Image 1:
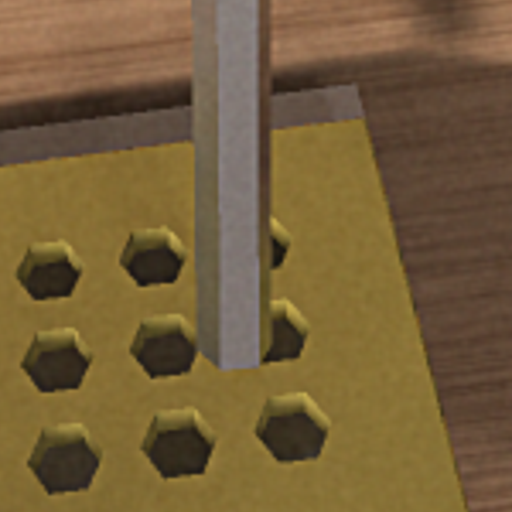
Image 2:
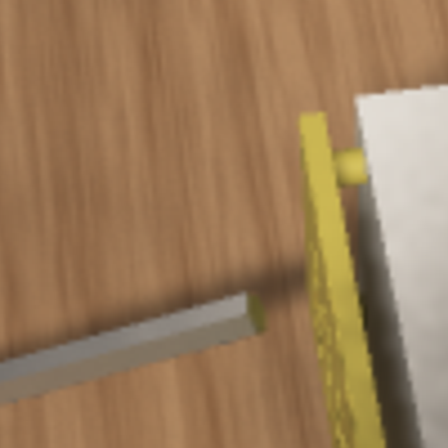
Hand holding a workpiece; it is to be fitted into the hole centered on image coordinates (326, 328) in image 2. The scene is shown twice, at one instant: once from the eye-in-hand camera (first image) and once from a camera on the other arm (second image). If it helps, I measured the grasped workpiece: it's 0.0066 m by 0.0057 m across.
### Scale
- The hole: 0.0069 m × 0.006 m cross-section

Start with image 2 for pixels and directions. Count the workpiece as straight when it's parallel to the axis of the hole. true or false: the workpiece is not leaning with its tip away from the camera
true

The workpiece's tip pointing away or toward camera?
toward

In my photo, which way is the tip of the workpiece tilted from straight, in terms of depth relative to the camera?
Toward the camera

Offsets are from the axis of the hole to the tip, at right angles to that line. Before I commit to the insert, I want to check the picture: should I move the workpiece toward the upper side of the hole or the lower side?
Move it toward the lower side in the picture.

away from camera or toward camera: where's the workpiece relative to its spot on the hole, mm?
away from camera, 5 mm

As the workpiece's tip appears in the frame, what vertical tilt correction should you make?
Tip tilted down

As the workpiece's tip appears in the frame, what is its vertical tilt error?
Tip tilted up

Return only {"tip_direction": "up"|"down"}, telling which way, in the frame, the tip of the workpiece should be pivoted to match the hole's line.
{"tip_direction": "down"}
